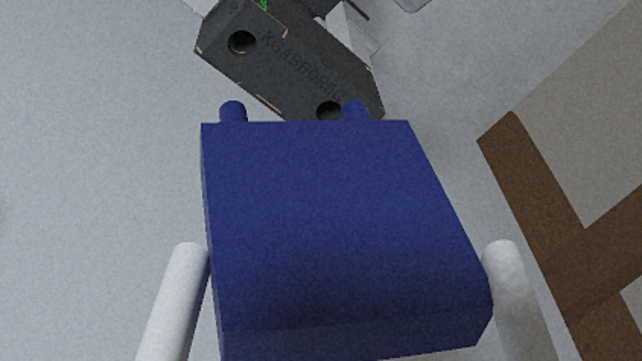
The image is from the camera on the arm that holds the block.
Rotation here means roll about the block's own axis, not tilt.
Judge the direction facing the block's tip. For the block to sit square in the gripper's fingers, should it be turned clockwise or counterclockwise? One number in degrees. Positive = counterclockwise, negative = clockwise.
-10
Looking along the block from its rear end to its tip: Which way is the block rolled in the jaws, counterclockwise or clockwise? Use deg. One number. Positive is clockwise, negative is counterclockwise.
10
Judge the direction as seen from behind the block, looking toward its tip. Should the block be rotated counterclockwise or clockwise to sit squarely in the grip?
Counterclockwise
